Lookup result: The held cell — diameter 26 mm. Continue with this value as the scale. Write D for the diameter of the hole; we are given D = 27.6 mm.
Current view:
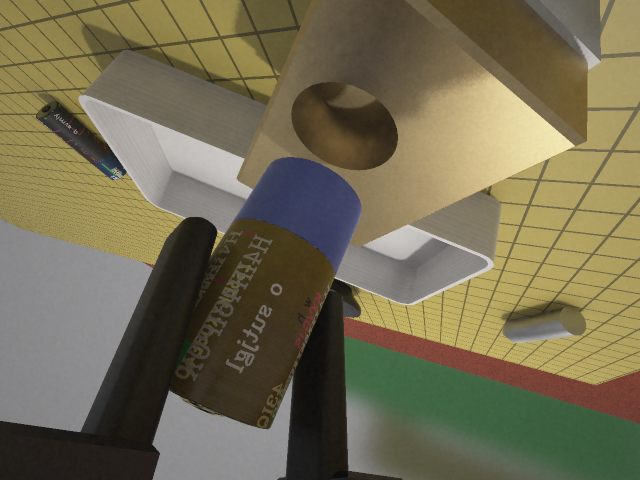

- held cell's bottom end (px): (313,195)

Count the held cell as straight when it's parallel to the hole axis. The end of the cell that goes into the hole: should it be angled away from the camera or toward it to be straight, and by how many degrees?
Toward the camera, 2°
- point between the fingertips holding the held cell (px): (264,268)
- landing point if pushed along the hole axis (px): (333,149)
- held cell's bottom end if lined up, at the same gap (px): (321,180)
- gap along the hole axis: 15.6 mm

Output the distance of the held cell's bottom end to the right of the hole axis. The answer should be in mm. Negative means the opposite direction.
-0.5
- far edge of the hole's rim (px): (329,163)
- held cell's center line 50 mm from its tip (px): (205,399)
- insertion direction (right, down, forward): [0.33, -0.85, 0.40]

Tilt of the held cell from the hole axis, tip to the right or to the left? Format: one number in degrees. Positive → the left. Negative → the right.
-4

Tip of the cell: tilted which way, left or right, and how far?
4° to the right

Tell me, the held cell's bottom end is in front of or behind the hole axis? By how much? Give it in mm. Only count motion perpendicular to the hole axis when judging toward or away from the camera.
behind, 7.5 mm

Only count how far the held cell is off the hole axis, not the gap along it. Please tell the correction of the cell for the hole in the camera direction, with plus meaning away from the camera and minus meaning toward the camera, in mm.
-7.5 mm
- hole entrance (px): (342,132)
